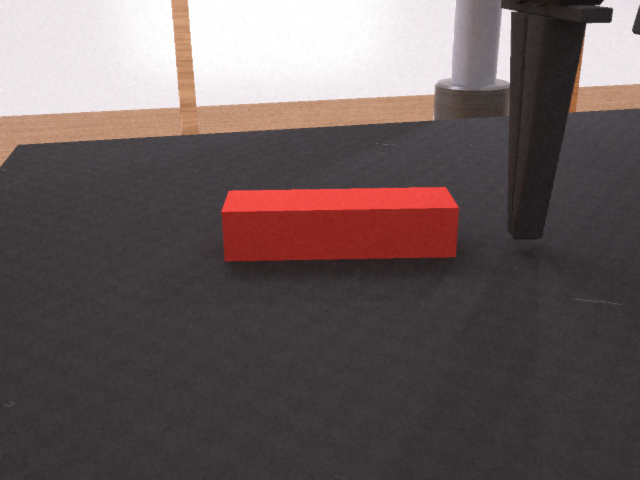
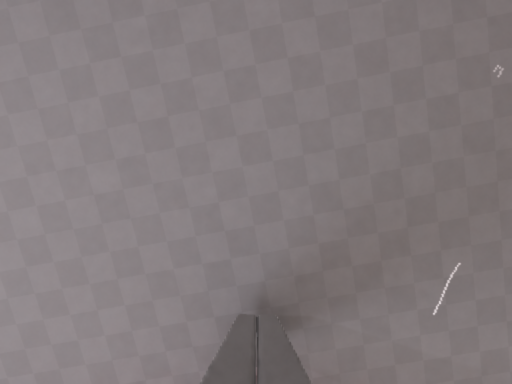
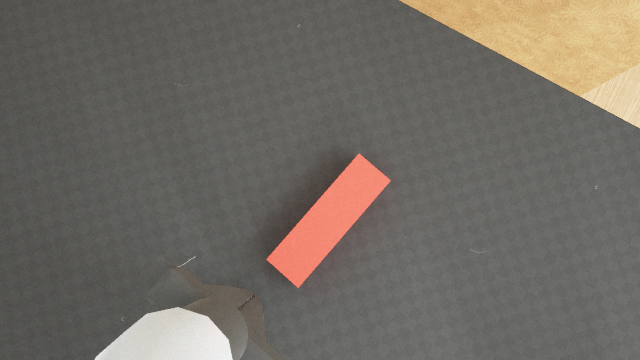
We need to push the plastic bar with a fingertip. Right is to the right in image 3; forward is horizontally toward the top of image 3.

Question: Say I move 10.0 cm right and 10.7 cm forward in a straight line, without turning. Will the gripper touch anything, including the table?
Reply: Yes
